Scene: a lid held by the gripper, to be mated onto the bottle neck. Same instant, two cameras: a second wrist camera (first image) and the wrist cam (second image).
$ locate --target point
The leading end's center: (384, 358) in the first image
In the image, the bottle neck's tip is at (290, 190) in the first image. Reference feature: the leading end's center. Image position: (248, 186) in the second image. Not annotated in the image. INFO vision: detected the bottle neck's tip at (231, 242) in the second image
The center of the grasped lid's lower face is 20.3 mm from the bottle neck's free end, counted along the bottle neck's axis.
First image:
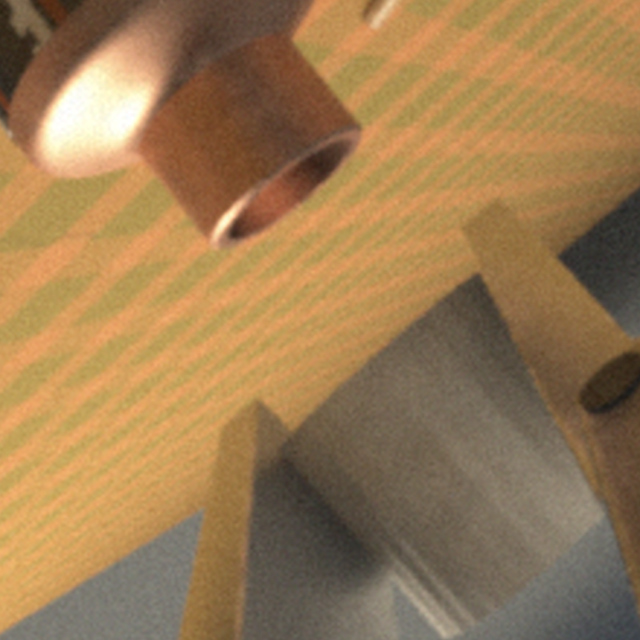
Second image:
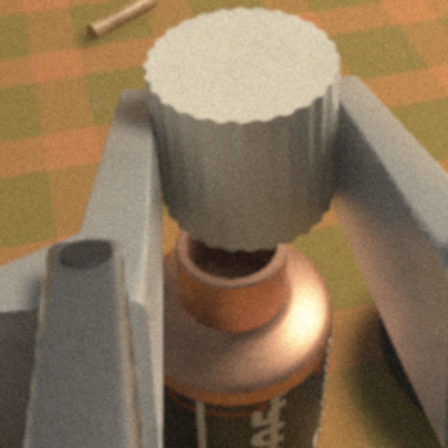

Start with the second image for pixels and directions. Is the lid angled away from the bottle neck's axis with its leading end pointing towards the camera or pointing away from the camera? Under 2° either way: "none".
none

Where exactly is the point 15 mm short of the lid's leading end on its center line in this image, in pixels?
(244, 112)

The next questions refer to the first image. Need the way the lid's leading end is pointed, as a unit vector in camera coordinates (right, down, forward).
[-0.66, -0.75, 0.04]

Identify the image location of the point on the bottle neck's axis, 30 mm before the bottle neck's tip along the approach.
(470, 413)

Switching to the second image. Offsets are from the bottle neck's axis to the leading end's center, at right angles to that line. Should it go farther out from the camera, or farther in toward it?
Farther out from the camera, 6.1 mm.

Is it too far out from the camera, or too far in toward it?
Too far in toward the camera, 6.1 mm.

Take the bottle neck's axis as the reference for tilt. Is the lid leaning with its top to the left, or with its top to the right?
Top to the left

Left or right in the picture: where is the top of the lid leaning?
Left

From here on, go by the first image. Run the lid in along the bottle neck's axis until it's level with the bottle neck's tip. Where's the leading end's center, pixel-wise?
(256, 200)

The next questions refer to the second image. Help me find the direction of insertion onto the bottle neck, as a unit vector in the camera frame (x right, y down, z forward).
[-0.01, 0.76, 0.65]

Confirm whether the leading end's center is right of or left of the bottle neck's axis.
right

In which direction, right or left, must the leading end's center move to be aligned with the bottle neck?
left

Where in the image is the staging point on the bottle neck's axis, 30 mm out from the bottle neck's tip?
(229, 113)

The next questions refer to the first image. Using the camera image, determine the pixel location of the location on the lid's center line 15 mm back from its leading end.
(484, 472)

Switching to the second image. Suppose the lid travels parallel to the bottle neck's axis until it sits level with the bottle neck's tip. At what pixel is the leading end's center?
(248, 269)

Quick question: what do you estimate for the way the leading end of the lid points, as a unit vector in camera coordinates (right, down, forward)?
[0.03, 0.77, 0.64]
